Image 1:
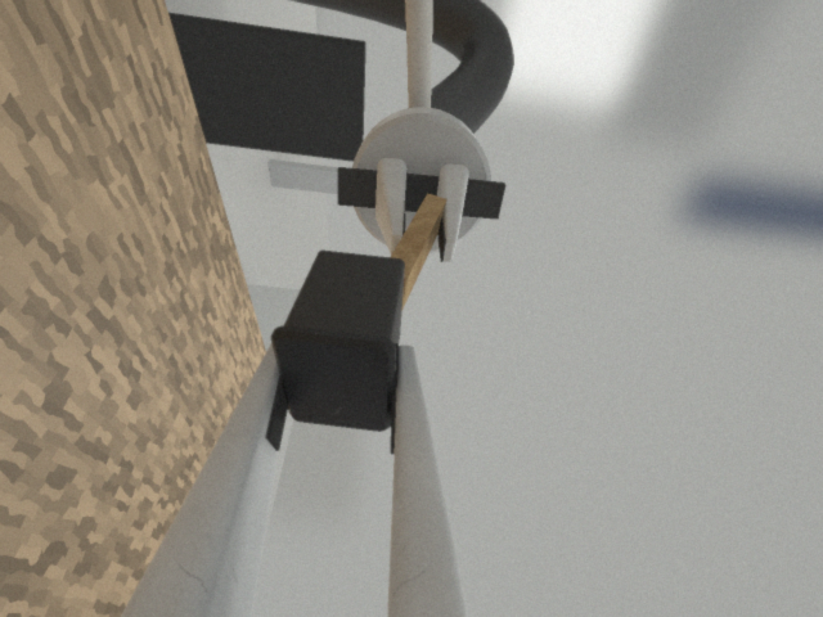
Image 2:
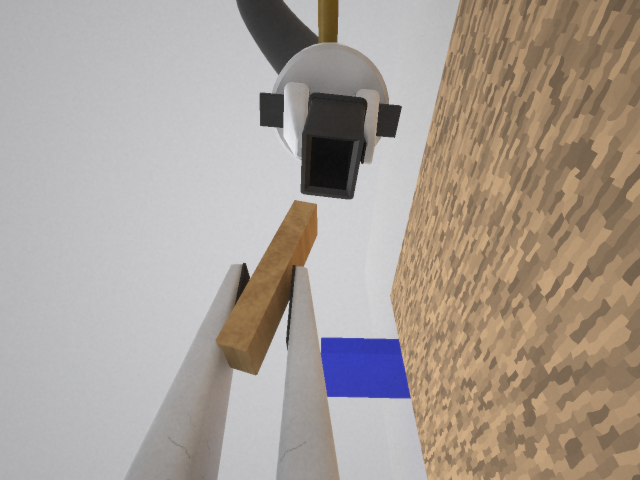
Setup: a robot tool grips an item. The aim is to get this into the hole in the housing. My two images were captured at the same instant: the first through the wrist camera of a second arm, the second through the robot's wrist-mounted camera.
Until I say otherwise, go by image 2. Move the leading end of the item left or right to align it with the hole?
right
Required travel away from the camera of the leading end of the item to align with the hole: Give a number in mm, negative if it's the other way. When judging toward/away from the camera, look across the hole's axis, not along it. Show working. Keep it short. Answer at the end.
Image 2: tip at (306, 217), hole at (329, 167)
Image 1: tip at (391, 292), hole at (362, 298)
Let g be the gap along the axis, d the offset away from image 2's camera, and s the offset to the right in image 2
s ≈ -6.3 mm
In image 2 it looks 21.5 mm out along the axis: 0.56 g + 0.83 d + 0.03 s = 21.5
In image 1 it looks 4.8 mm out along the axis: 0.67 g - 0.71 d - 0.21 s = 4.8
Solving: g = 19.2 mm, d = 13.2 mm
=> -13.2
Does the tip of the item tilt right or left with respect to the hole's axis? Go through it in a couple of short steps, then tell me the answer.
Tip at (306, 217)
50 mm back along its center line: (257, 317)
If it were straight, that would be at (286, 324)
The difference has a component of 30.2 px left
At about 3.17 px/mm, that's 30.2 / 3.17 = 9.5 mm
Its back end leans asin(9.5 / 50) = 11° that way, so its tip points right
=> right
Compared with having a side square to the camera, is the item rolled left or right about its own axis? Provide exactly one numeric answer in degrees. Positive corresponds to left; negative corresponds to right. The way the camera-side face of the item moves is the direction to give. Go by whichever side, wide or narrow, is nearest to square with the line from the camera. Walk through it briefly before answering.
Across its tip, its midline runs from (297, 215) to (316, 219)
Square to the camera, that would run from (297, 212) to (316, 221)
So it's rolled about 22° left
=> 22
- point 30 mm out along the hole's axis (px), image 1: (377, 244)
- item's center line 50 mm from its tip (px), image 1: (426, 226)
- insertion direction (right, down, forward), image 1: [-0.09, 0.67, -0.74]
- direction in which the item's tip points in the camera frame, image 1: [-0.28, 0.63, -0.72]
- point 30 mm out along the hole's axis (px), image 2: (323, 213)
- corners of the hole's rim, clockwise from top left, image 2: (311, 139), (353, 144), (345, 192), (308, 188)
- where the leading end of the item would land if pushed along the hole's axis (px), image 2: (312, 189)
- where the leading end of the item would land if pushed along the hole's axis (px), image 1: (384, 330)
